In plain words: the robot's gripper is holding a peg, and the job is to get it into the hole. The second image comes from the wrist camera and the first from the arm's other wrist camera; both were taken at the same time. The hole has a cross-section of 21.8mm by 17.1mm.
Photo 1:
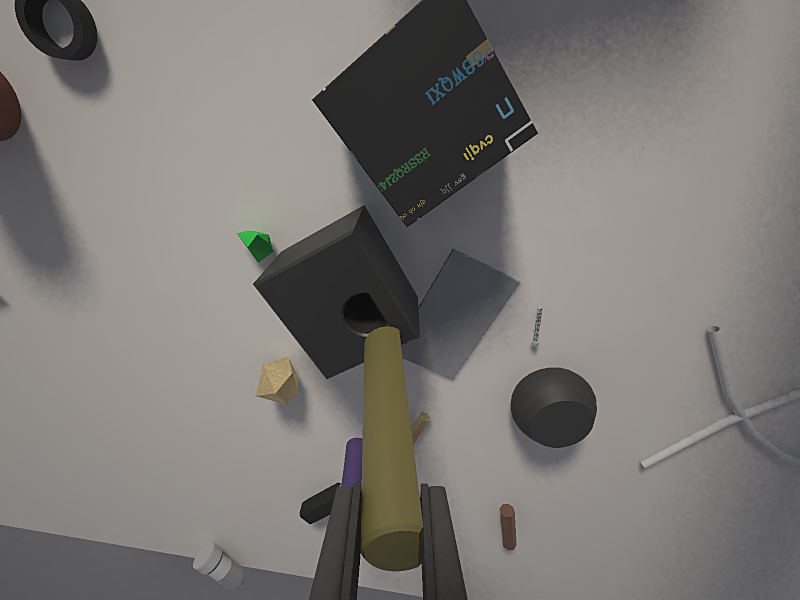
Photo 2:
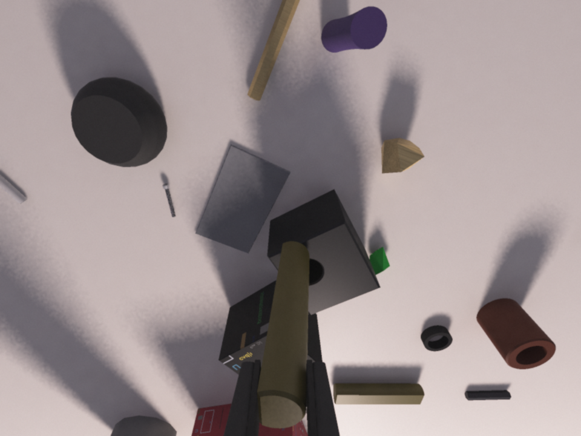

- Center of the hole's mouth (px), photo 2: (306, 272)
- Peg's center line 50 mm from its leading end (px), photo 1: (391, 420)
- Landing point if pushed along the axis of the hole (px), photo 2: (292, 253)
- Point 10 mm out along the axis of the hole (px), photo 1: (364, 325)
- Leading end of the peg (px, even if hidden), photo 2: (292, 254)
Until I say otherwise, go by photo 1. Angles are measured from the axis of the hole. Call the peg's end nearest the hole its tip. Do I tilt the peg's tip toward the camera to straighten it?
No.
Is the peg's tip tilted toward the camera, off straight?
Yes.
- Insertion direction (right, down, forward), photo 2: [-0.02, -0.49, 0.87]
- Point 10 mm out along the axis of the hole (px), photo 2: (307, 282)
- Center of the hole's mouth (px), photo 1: (366, 315)
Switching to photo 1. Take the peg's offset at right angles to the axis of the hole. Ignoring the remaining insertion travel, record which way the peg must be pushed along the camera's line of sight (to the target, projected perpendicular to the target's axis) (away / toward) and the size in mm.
Toward, 14 mm
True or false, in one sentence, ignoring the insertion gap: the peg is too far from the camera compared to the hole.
True, it is too far from the camera.
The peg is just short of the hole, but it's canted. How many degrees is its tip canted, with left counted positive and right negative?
+5.1°
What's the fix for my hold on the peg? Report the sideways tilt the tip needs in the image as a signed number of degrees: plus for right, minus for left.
5.1°
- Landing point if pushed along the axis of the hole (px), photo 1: (386, 342)
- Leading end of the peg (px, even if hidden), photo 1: (386, 343)
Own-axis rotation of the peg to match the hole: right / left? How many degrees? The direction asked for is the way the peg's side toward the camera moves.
Left, 28.7°
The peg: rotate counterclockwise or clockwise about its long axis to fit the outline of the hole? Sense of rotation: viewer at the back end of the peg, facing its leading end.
Counterclockwise
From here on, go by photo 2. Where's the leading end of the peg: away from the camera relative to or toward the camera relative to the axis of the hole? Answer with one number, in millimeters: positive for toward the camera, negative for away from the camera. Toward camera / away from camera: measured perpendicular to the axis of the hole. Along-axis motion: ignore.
16
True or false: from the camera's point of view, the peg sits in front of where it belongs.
True
